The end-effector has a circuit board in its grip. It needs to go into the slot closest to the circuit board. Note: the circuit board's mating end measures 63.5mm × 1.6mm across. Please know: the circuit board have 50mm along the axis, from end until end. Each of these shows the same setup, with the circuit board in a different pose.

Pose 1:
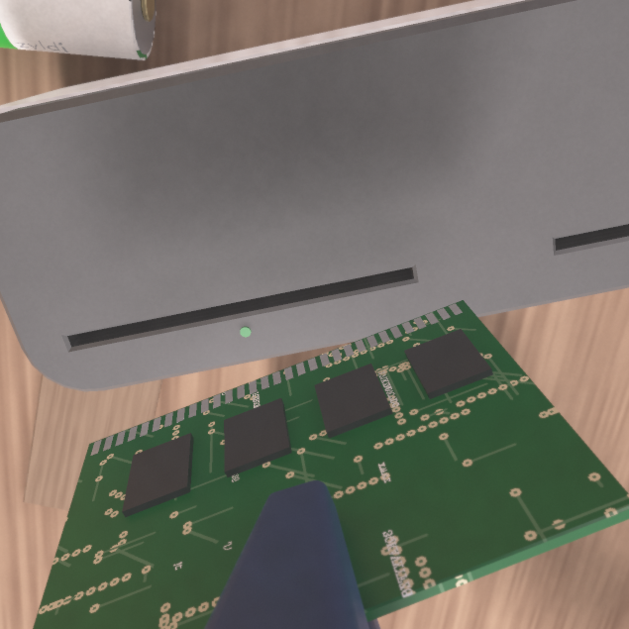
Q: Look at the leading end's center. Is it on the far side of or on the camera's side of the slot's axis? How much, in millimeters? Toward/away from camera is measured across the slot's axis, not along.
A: Far side, 2.4 mm

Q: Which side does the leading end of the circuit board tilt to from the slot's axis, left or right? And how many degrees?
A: Left, 7.0°
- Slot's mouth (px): (239, 308)
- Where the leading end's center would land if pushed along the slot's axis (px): (283, 328)

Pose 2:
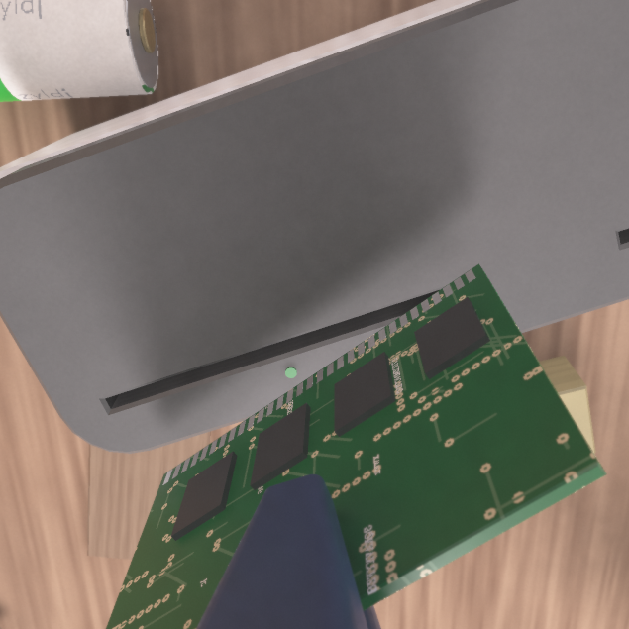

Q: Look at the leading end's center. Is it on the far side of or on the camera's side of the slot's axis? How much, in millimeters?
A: Far side, 1.9 mm

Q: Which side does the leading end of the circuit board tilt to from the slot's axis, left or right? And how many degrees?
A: Right, 1.4°
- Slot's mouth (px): (281, 349)
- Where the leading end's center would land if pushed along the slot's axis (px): (314, 361)

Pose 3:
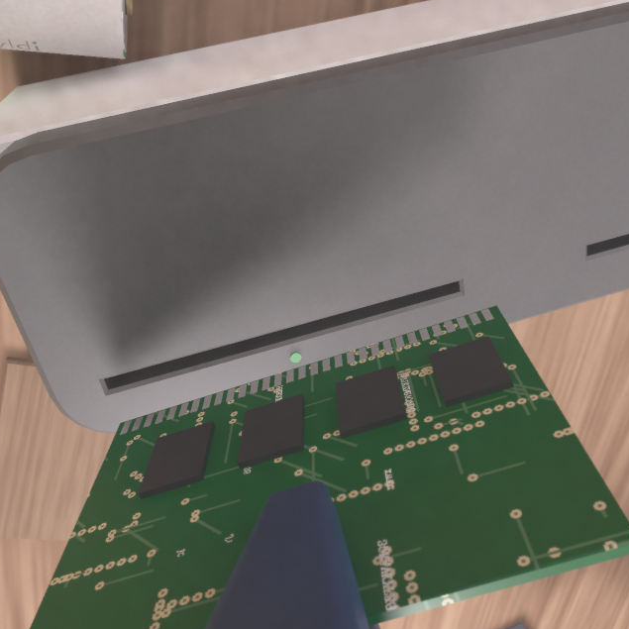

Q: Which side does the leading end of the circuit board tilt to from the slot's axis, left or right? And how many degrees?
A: Right, 10.7°
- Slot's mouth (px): (290, 335)
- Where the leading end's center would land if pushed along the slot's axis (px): (292, 334)

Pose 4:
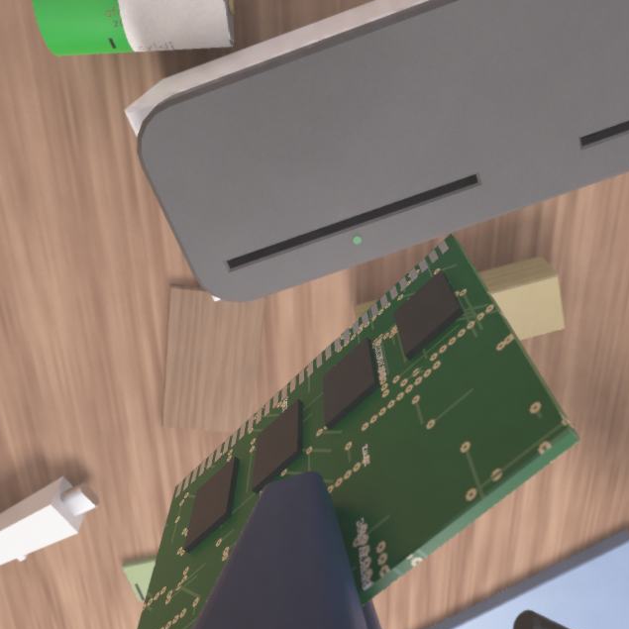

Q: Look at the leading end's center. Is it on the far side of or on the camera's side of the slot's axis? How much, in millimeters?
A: Far side, 1.7 mm

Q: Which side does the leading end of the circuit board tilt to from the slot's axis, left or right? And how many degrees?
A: Right, 1.7°
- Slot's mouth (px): (351, 223)
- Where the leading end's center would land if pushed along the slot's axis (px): (298, 238)

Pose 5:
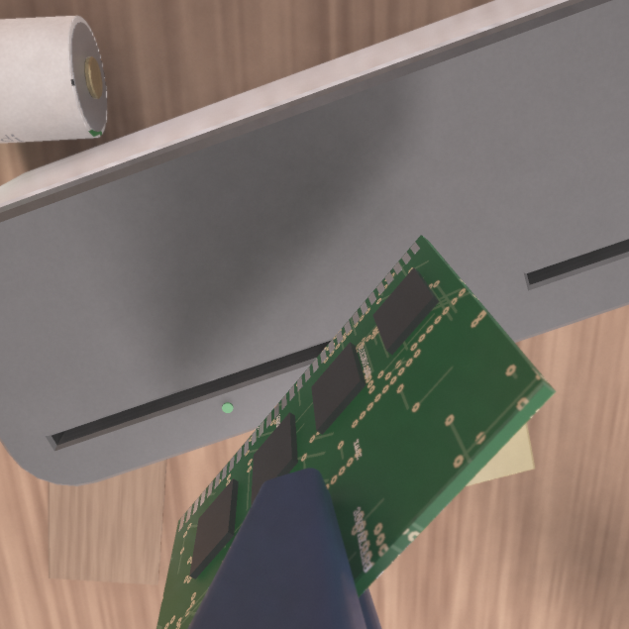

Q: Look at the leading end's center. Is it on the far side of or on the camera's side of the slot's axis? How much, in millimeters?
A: Camera's side, 7.3 mm

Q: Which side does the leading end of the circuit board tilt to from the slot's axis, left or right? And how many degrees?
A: Left, 1.2°
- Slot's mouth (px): (217, 386)
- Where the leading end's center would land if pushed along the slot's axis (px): (296, 356)

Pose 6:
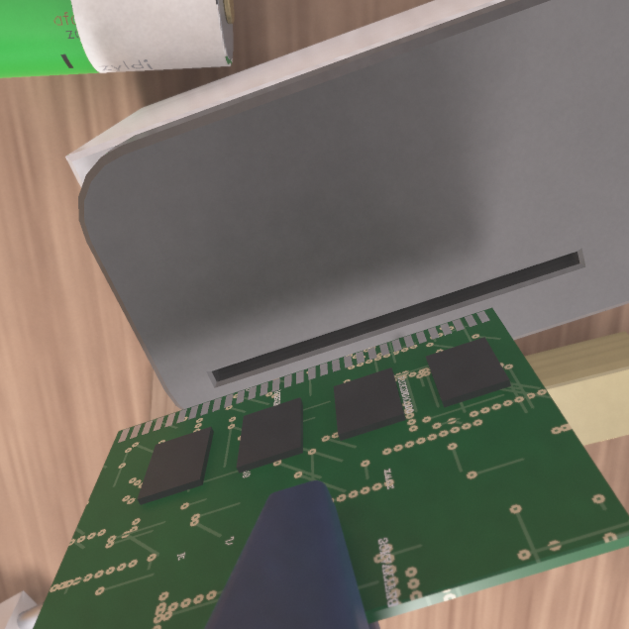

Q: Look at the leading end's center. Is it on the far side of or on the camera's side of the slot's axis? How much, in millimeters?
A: Far side, 4.3 mm

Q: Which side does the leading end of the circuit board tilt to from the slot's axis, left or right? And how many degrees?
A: Left, 0.5°
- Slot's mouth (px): (392, 320)
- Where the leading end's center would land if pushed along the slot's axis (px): (303, 354)

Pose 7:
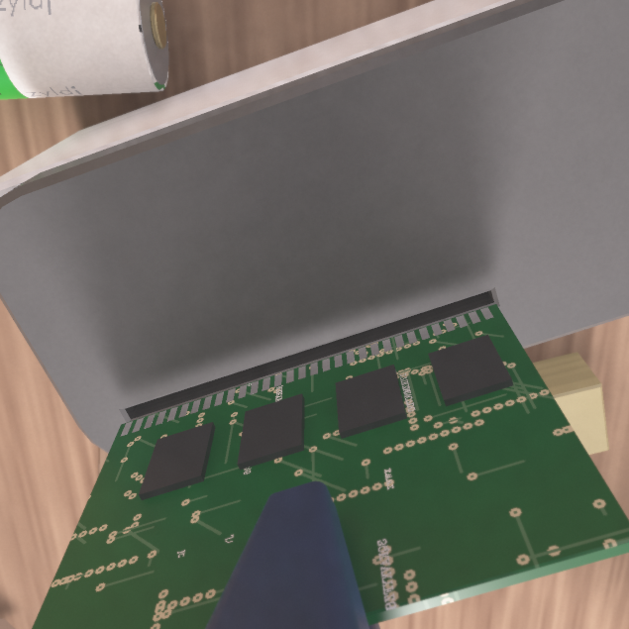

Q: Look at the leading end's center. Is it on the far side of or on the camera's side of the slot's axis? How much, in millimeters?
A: 0.0 mm

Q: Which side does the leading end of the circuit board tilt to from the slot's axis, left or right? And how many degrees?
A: 0.0°
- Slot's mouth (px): (305, 358)
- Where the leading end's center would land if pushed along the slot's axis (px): (305, 358)
